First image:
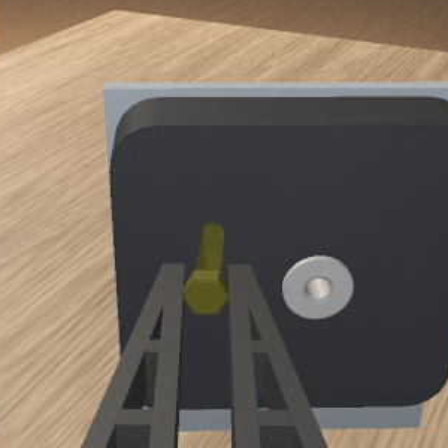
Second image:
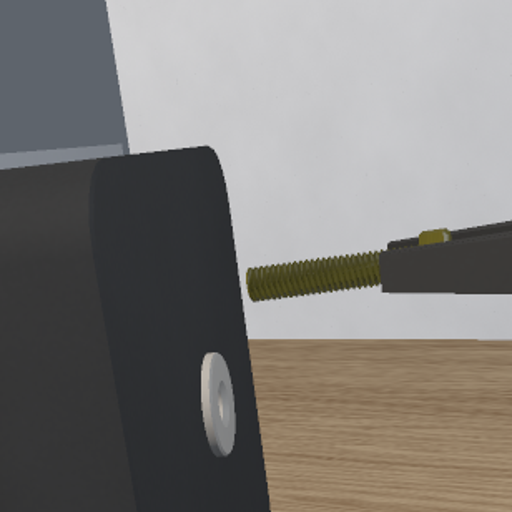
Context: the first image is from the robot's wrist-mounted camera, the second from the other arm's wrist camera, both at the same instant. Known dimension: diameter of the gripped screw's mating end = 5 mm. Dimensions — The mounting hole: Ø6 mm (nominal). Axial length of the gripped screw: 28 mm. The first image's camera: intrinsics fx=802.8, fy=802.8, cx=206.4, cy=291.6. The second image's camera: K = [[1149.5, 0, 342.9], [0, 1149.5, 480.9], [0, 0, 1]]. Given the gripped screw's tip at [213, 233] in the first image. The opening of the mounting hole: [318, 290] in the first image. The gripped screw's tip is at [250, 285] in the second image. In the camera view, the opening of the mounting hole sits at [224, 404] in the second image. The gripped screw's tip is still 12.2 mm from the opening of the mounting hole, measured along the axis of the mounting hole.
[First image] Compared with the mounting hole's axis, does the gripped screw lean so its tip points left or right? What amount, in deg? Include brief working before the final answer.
Tip at [213, 233]
20 mm back along its center line: [207, 277]
If it were straight, that would be at [216, 280]
The difference has a component of 7.8 px left
At about 5.08 px/mm, that's 7.8 / 5.08 = 1.5 mm
Its back end leans asin(1.5 / 20) = 4° that way, so its tip points right
=> Right, 4°

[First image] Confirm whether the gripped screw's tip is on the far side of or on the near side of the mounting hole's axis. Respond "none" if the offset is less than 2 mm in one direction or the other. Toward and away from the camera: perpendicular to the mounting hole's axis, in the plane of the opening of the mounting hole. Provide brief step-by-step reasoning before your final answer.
The first image: tip at [213, 233], mounting hole at [318, 290]
The second image: tip at [250, 285], mounting hole at [224, 404]
Let g be the gap along the axis, d the offset away from the first image's camera, and s the offset to the right in the first image
s ≈ -21.4 mm
In the first image it looks -18.1 mm out along the axis: 0.55 g + 0.83 d + 0.08 s = -18.1
In the second image it looks 5.3 mm out along the axis: 0.98 g + 0.09 d + 0.19 s = 5.3
Solving: g = 12.1 mm, d = -27.8 mm
=> Near side

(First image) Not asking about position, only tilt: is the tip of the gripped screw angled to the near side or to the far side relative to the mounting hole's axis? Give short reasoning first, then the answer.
Tip at [213, 233]
20 mm back along its center line: [207, 277]
If it were straight, that would be at [216, 280]
The difference has a component of 5.0 px to the near side
At about 4.37 px/mm, that's 5.0 / 4.37 = 1.1 mm
Its back end leans asin(1.1 / 20) = 3° that way, so its tip points to the far side
=> Far side
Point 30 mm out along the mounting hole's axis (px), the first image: [339, 364]
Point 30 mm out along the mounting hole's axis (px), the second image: [401, 388]
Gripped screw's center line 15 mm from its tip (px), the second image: [355, 271]
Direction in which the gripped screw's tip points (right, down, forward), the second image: [-0.97, 0.09, 0.21]
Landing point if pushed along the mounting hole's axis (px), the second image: [166, 293]
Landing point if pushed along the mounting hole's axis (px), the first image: [211, 208]

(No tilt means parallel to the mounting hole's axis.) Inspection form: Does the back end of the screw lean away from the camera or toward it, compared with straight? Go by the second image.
The back end leans 5° toward the camera.
